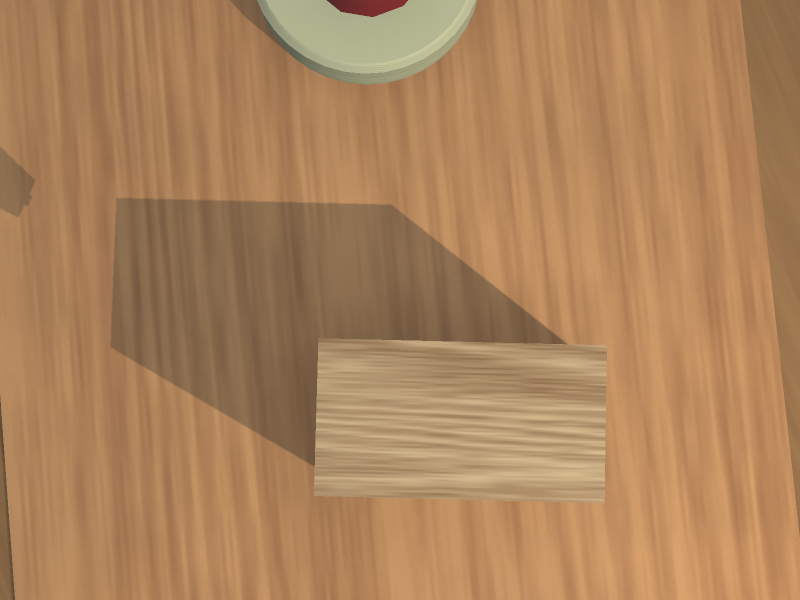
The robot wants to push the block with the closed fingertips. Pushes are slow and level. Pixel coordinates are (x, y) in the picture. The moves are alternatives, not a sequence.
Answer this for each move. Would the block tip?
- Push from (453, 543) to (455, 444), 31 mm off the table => No.
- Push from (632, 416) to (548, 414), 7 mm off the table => No.
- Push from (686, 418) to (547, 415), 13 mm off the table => No.
